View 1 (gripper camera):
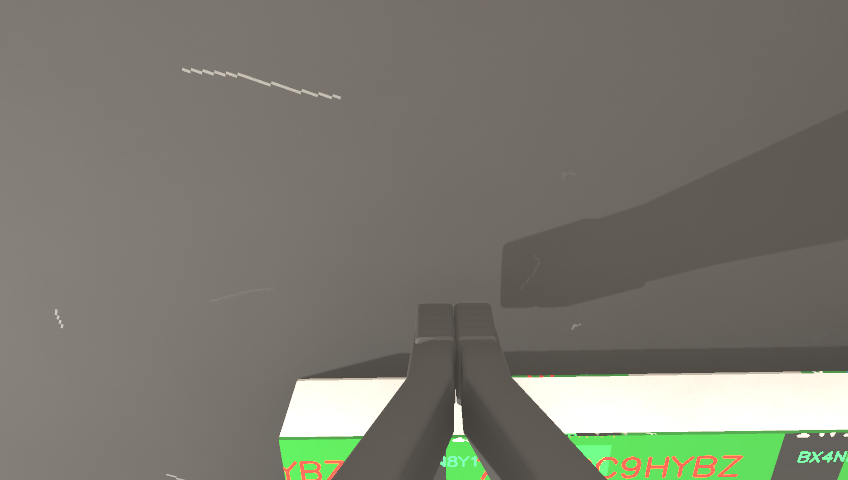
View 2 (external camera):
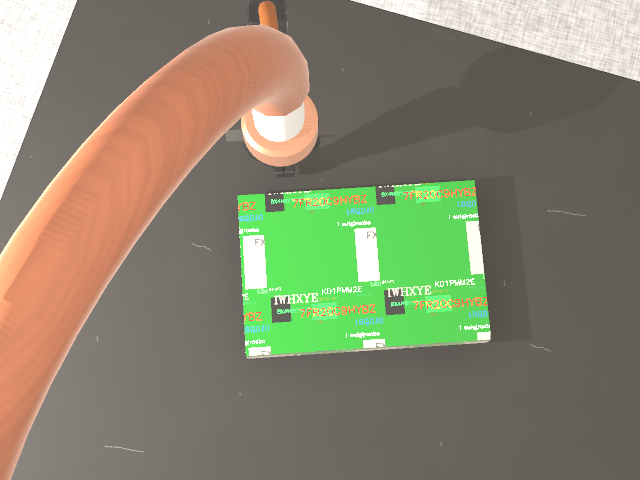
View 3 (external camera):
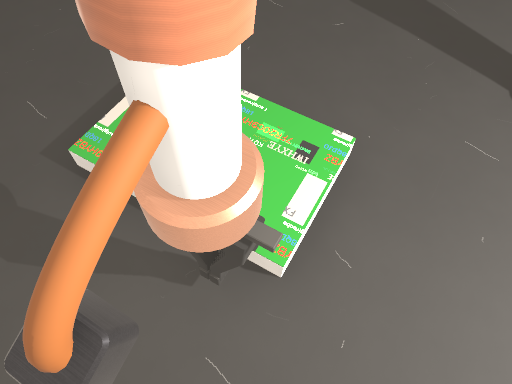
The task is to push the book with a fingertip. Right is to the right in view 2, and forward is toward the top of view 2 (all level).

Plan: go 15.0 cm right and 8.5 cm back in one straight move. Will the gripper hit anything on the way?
Yes.
